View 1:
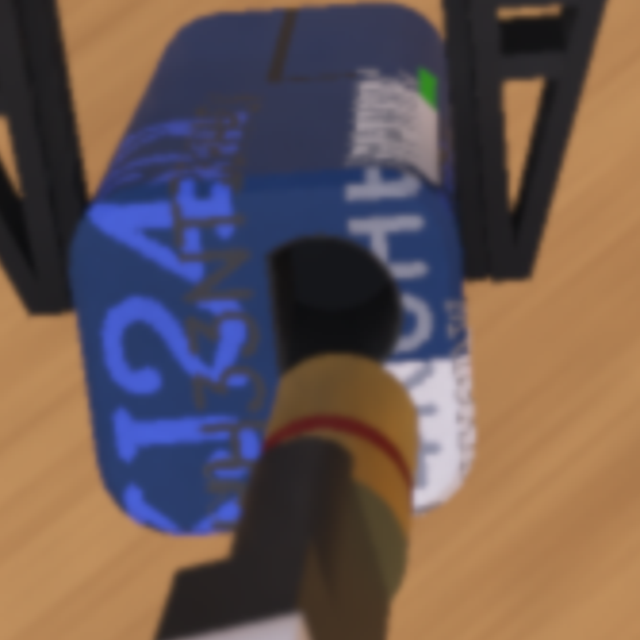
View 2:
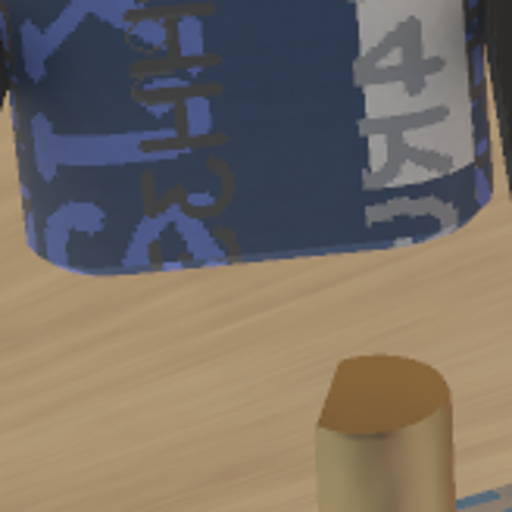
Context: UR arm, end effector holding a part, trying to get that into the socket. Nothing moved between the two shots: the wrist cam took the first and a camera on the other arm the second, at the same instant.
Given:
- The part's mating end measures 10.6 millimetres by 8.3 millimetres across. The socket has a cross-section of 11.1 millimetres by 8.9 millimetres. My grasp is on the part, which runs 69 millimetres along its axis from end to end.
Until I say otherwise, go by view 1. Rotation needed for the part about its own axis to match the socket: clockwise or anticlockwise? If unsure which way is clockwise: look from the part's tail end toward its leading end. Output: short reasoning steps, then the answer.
Across its leading end, its midline runs from (285, 440) to (398, 413)
Matched to the socket, that would run from (283, 430) to (400, 422)
So it's rolled about 10° anticlockwise
So: Clockwise

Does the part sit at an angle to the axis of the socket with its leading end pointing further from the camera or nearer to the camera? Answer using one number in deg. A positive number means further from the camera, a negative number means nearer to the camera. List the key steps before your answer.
If it were straight, the part would be seen about 20° from end-on
It's seen about 21° from end-on
Its tail end leans 21 - 20 = 1° further from the camera, so its leading end points nearer to the camera
So: -1

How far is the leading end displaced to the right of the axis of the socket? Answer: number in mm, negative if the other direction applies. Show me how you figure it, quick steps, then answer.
Leading end at (341, 426), socket at (322, 313)
Gap along the axis ≈ 16.0 mm
Pushed straight in, it lands at (348, 352)
Its miss has a component of 29.9 px to the right
Scale that way ≈ 13.68 px/mm
Offset = 29.9 / 13.68 = 2.2 mm
So: 2.2

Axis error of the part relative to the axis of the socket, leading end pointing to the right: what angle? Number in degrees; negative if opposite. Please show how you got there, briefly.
Leading end at (341, 426)
30 mm back along its center line: (307, 612)
If it were straight, that would be at (326, 610)
The difference has a component of 18.4 px to the left
At about 17.88 px/mm, that's 18.4 / 17.88 = 1.0 mm
Its tail end leans asin(1.0 / 30) = 2° that way, so its leading end points to the right
So: 2

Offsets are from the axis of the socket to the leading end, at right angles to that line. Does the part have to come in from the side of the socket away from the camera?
Yes
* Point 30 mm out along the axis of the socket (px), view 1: (304, 459)
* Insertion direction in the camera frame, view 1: [-0.07, -0.37, 0.93]
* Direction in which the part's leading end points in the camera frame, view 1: [-0.03, -0.37, 0.93]
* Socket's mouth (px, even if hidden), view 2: (326, 189)
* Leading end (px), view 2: (371, 392)
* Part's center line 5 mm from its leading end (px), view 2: (374, 461)
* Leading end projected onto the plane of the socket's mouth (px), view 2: (351, 167)
